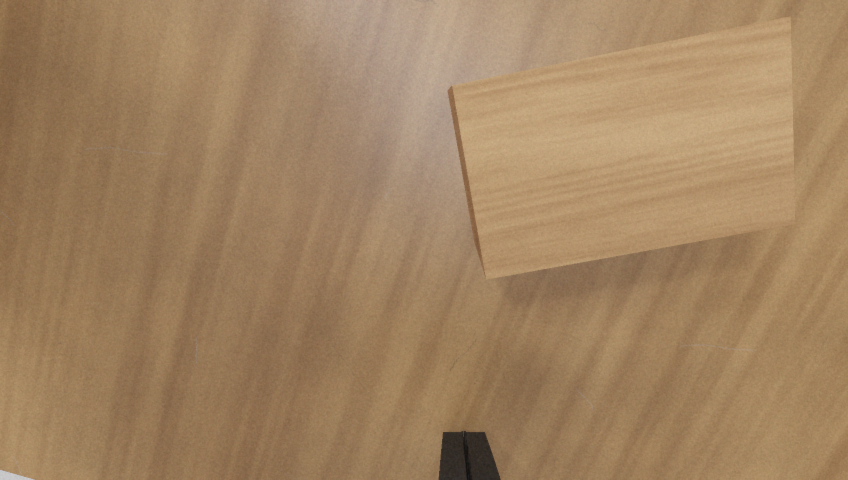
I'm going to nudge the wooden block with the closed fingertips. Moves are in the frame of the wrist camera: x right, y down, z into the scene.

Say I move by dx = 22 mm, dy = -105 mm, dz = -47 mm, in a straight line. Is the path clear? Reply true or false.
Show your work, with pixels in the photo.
Path of the gripper's tip: (463, 442) to (576, 54)
Height above the table: 4 mm to 24 mm
After 60 mm, a finger hits the wooden block at (491, 277).
Answer: false

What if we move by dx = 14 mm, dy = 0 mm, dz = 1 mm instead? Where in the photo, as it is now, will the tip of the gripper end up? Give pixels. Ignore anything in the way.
(507, 440)
